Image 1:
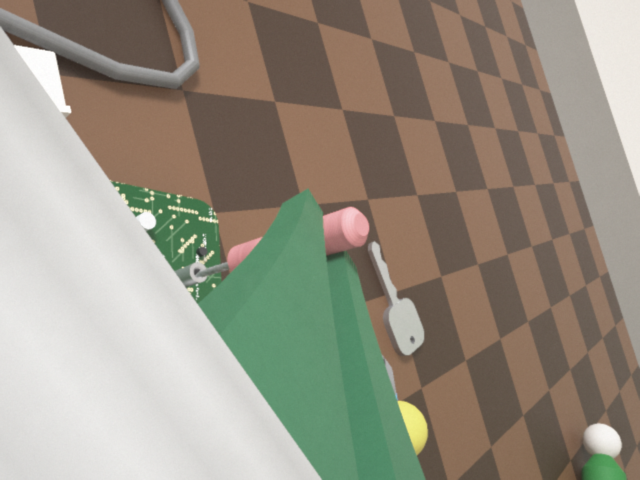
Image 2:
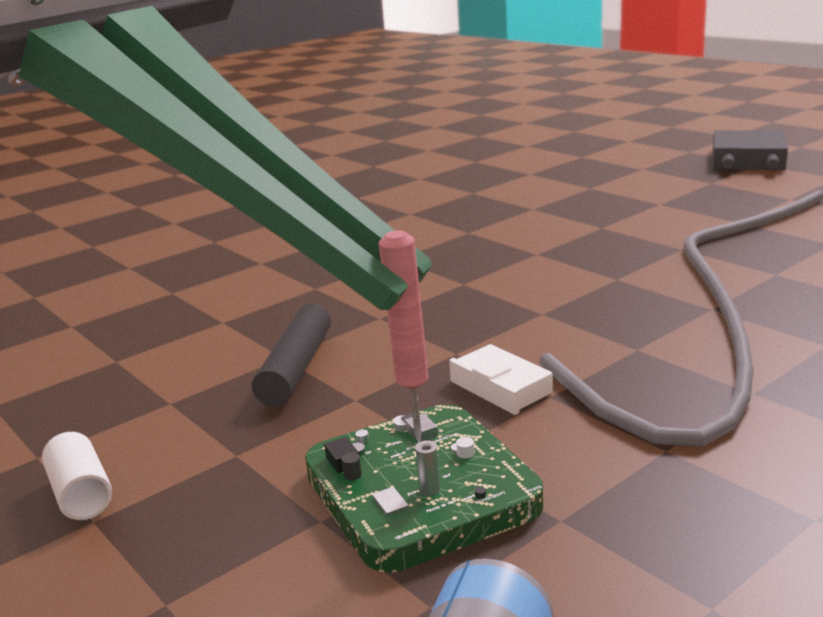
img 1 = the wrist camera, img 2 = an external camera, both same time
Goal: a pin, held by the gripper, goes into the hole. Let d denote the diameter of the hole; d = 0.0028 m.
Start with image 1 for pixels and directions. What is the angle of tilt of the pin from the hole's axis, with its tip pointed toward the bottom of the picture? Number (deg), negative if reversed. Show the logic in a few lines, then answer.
Tip at (195, 275)
50 mm back along its center line: (315, 239)
If it were straight, that would be at (312, 231)
The difference has a component of 8.1 px toward the bottom of the picture
At about 4.18 px/mm, that's 8.1 / 4.18 = 1.9 mm
Its back end leans asin(1.9 / 50) = 2° that way, so its tip points toward the top of the picture
Answer: -2
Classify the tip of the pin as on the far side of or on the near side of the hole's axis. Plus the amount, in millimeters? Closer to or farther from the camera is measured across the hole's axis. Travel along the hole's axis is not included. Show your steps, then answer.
Image 1: tip at (195, 275), hole at (198, 272)
Image 2: tip at (419, 442), hole at (426, 446)
Let g be the gap along the axis, d the offset away from image 1's camera, and s the offset downward in image 1
s ≈ 0.6 mm
In image 1 it looks -1.1 mm out along the axis: 0.58 g + 0.81 d = -1.1
In image 2 it looks 1.2 mm out along the axis: 0.84 g - 0.37 d - 0.4 s = 1.2
Solving: g = 0.8 mm, d = -2.0 mm
Answer: 2.0 mm to the near side
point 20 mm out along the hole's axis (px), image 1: (238, 256)
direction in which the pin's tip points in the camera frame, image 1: [-0.72, 0.22, 0.65]
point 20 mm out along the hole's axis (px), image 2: (421, 385)
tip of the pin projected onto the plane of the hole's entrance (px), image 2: (419, 445)
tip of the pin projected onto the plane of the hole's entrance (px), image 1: (194, 276)
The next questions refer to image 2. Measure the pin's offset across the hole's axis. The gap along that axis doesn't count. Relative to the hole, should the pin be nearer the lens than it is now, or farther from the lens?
Nearer
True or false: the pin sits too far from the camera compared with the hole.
True
